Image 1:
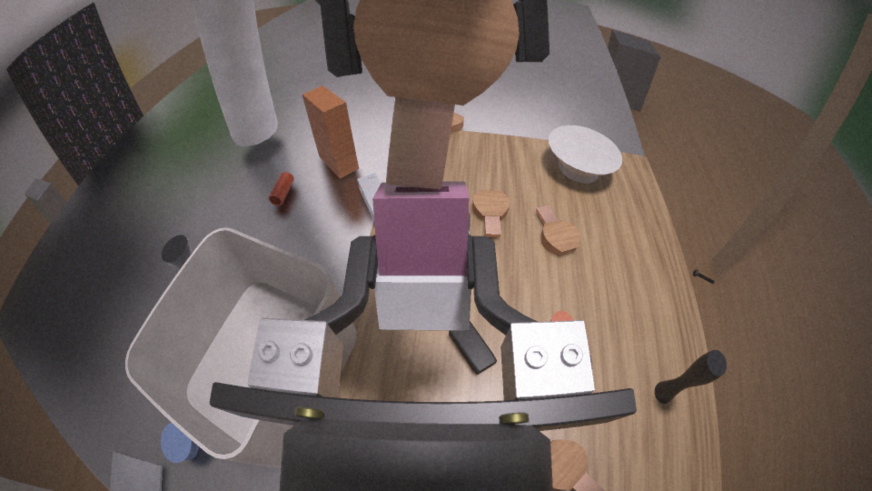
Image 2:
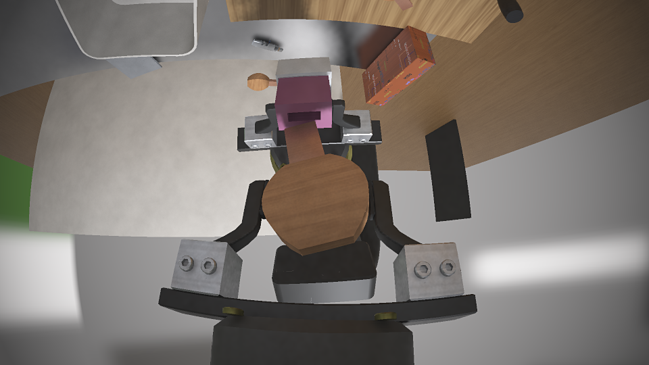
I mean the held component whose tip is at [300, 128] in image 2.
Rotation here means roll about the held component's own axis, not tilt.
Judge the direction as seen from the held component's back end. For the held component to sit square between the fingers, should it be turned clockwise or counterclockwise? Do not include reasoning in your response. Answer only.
clockwise
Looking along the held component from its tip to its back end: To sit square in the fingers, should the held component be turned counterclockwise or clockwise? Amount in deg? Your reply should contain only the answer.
7 degrees counterclockwise
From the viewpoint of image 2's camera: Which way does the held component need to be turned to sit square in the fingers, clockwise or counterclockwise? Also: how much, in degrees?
7 degrees clockwise
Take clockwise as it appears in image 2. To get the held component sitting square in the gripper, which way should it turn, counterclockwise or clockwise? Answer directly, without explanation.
clockwise
